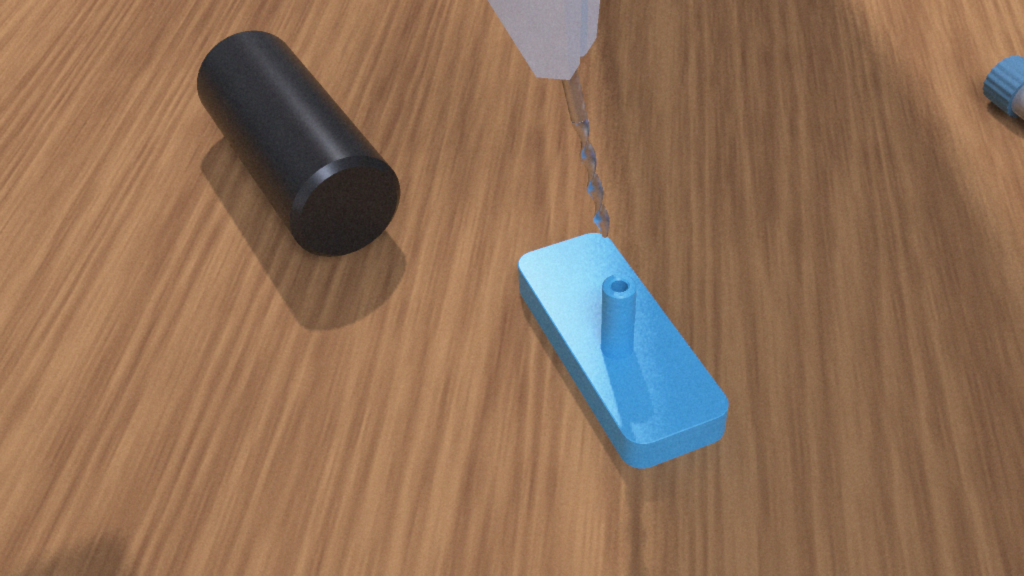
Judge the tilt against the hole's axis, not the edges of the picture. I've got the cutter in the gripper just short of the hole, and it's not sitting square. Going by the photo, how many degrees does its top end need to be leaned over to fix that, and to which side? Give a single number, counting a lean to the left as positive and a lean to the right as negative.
-10.2°

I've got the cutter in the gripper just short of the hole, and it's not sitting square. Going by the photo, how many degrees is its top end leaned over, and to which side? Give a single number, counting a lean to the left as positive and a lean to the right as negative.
10.2°

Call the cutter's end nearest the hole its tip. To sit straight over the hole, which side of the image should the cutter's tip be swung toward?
Left

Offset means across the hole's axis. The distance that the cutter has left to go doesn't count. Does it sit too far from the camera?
Yes.

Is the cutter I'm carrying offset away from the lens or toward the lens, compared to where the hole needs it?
It's offset away from the lens.

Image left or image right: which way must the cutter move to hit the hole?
Image right

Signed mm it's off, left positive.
3.7 mm

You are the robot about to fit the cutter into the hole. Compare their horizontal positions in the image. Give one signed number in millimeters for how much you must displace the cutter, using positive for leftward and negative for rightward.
-3.7 mm
